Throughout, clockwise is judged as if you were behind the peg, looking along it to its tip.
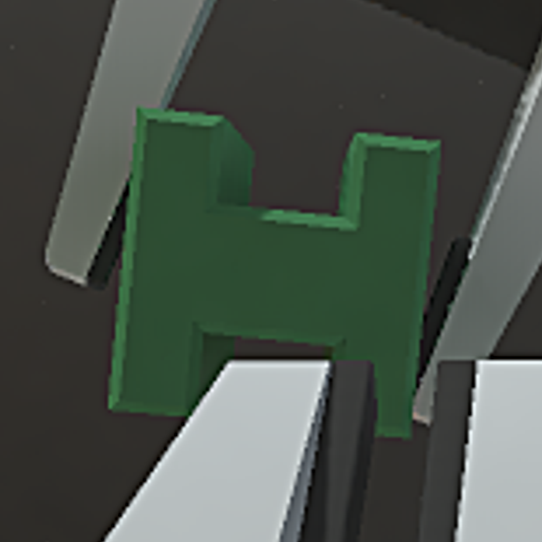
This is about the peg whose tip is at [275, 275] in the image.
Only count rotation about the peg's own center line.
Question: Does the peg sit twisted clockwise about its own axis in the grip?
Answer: Yes
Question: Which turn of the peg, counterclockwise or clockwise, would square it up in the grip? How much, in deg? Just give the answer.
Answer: 17° counterclockwise
